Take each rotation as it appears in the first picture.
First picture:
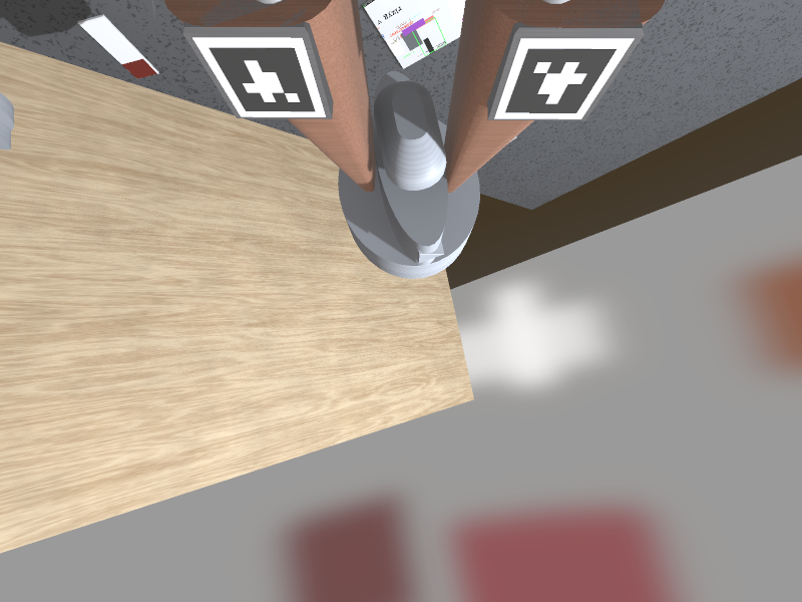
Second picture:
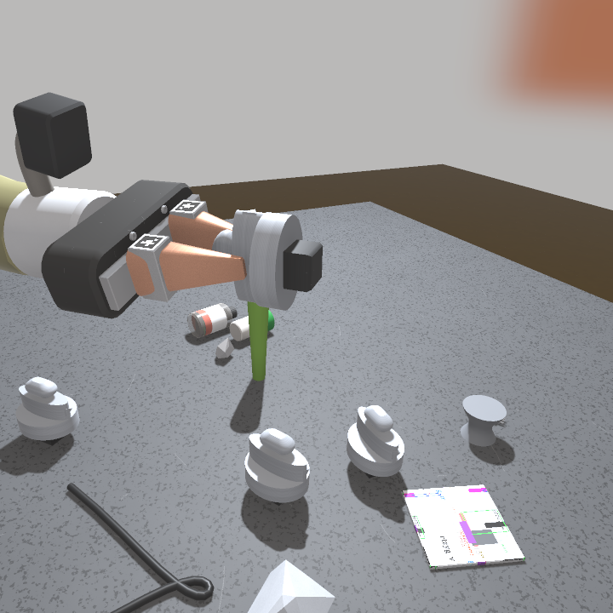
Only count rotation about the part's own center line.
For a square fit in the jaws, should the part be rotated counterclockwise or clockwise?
Clockwise

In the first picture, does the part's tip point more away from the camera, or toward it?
Away
